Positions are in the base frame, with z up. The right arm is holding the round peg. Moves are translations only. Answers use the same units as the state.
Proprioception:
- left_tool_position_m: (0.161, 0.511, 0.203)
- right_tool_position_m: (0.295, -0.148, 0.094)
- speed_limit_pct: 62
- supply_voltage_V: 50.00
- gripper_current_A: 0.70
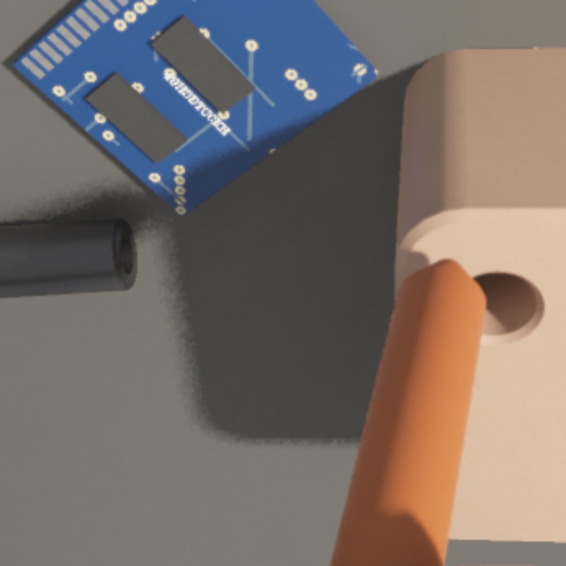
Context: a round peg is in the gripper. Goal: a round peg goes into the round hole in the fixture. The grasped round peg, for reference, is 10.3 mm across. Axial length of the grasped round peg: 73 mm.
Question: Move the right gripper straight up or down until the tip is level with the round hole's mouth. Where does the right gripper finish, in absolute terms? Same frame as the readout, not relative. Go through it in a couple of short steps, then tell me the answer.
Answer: Now at (0.295, -0.148, 0.094)
Move by (0.000, 0.000, -0.003)
x: 0.295 + 0.000 = 0.295
y: -0.148 + 0.000 = -0.148
z: 0.094 - 0.003 = 0.091
Answer: (0.295, -0.148, 0.091)
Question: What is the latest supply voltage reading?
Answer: 50.00 V
